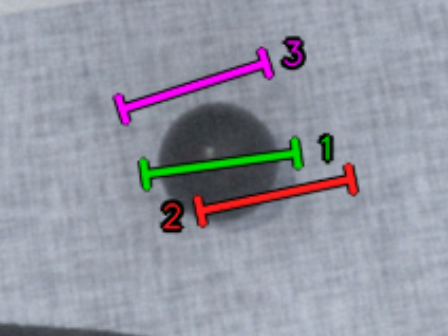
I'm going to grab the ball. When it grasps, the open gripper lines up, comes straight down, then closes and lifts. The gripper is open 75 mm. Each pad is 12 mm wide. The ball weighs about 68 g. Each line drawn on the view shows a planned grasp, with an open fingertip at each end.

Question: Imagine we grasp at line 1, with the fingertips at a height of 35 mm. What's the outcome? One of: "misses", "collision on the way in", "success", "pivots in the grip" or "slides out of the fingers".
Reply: success
